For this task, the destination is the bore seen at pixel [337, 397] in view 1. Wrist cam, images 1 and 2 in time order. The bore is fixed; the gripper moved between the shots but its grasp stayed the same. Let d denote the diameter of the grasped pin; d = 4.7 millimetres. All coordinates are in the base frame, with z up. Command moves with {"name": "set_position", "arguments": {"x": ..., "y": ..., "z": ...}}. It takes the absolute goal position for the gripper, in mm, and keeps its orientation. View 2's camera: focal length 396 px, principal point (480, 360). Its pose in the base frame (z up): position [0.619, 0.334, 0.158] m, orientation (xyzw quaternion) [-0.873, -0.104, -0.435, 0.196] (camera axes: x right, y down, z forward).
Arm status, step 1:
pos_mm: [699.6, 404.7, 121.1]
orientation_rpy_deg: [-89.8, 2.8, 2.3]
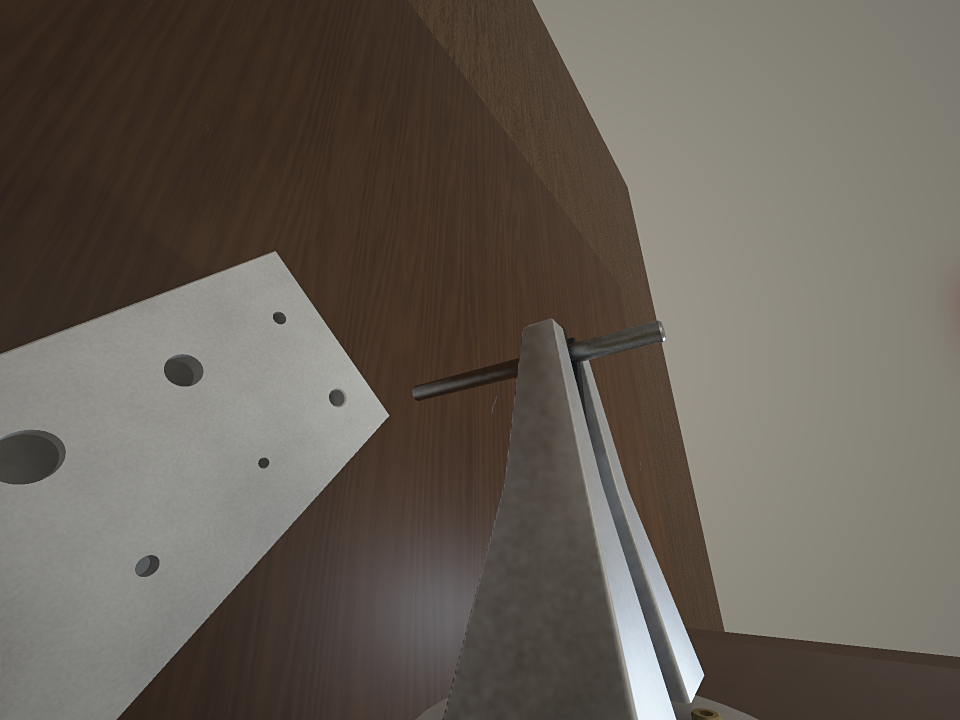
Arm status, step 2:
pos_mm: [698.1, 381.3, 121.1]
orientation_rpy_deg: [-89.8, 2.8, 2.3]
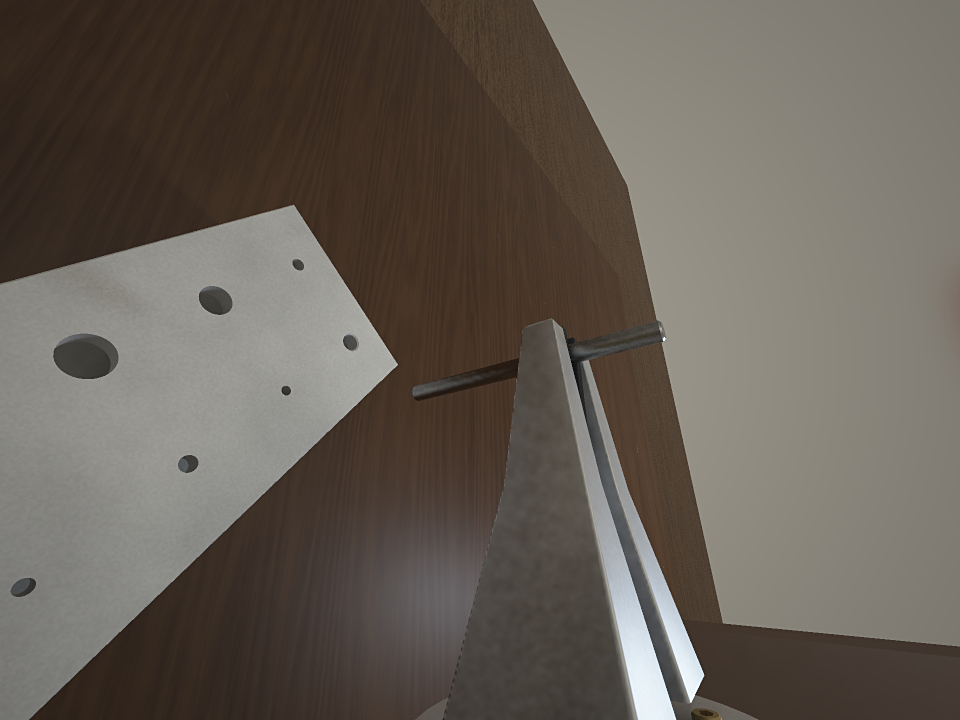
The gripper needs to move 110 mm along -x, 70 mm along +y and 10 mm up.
{"name": "set_position", "arguments": {"x": 588.1, "y": 451.3, "z": 131.1}}
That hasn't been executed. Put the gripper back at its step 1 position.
{"name": "set_position", "arguments": {"x": 699.6, "y": 404.7, "z": 121.1}}
